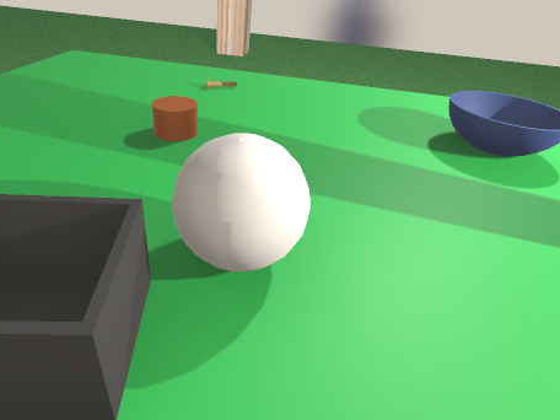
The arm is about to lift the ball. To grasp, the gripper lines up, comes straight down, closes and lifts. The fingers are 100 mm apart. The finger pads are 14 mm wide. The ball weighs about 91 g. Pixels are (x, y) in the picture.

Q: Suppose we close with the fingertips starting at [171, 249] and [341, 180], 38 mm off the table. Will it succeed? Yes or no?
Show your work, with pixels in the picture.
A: Way in: clear.
The fingers overlap it by 27 mm from their tips.
Width at the pads: 60 mm
Once gripped, the pads press on it about 20° from head-on.
Weight: about 91 g
Center of mass: [241, 202], 17 mm horizontally from the middle of where it's gripped
The pads can hold that.
Answer: Yes
